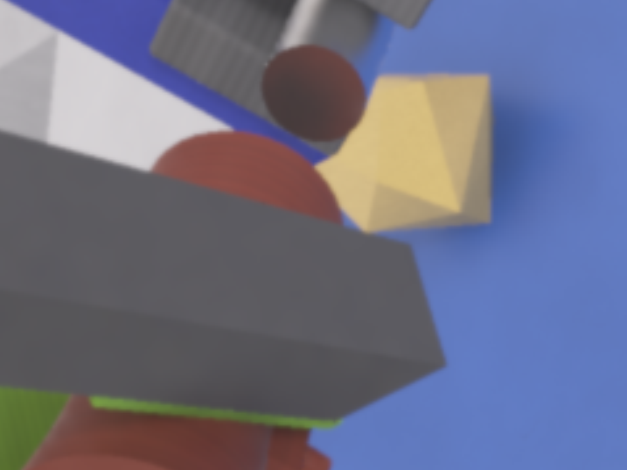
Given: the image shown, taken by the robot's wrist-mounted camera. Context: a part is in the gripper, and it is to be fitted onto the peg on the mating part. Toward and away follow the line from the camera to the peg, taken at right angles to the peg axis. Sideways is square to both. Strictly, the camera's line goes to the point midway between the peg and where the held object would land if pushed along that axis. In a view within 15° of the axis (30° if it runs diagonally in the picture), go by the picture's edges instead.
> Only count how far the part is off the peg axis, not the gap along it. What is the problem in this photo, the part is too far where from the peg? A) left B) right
A

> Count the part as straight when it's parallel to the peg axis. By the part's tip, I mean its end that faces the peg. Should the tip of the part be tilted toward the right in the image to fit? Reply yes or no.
yes

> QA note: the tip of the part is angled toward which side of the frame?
Left

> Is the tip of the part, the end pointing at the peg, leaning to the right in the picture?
No

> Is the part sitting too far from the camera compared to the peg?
Yes

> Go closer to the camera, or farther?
Closer.
